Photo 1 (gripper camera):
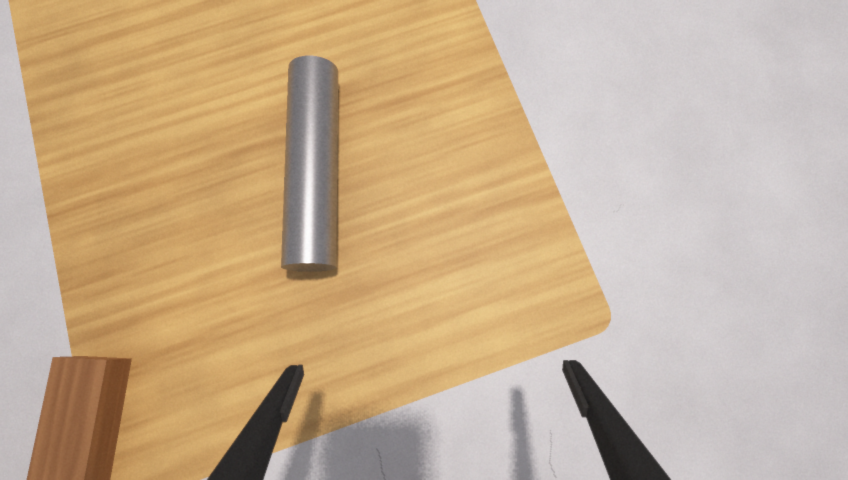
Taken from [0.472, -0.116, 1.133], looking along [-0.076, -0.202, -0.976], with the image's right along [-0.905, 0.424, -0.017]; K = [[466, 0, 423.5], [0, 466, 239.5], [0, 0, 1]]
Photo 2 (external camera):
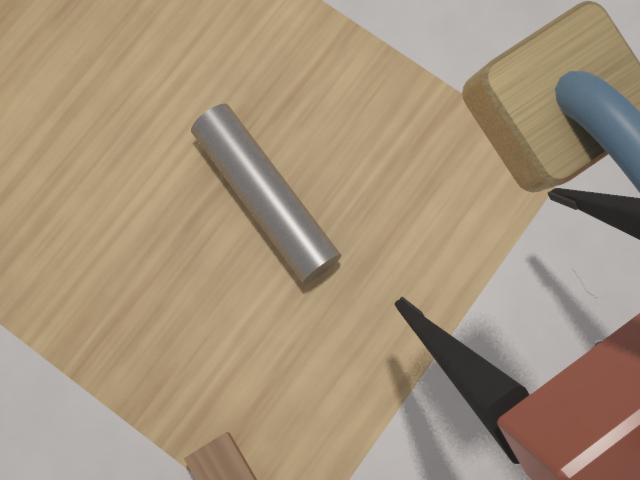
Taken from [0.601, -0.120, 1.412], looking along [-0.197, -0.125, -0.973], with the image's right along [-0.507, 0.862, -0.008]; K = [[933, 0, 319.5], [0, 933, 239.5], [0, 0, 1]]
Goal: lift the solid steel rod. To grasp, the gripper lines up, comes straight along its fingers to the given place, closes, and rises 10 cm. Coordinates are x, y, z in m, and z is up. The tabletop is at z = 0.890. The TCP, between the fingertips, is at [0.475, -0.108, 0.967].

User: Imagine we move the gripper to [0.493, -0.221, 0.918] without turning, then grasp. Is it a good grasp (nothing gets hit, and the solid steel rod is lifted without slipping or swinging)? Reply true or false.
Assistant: false

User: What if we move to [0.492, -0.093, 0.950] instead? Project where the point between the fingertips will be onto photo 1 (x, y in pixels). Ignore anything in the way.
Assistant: [408, 423]

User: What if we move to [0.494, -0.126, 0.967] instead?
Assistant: [362, 342]
